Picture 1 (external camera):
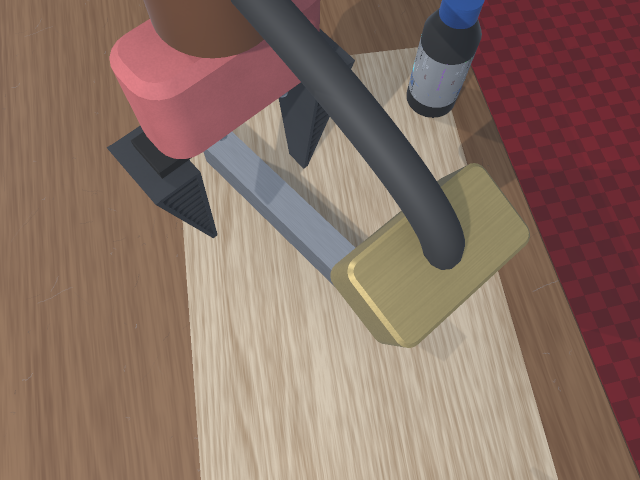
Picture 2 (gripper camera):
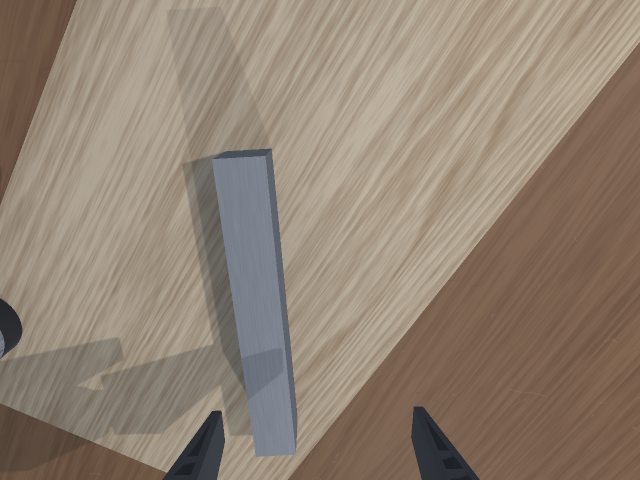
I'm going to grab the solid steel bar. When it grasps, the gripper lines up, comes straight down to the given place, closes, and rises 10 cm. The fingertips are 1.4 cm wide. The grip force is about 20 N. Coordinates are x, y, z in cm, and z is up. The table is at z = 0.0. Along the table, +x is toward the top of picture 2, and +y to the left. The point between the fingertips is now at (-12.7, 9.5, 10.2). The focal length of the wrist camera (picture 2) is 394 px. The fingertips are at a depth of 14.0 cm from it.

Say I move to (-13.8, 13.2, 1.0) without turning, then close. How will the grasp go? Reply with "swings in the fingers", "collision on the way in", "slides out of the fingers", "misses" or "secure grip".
secure grip

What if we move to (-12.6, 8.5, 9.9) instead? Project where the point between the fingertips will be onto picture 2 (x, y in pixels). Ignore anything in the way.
(345, 415)

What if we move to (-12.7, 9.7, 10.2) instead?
(310, 424)
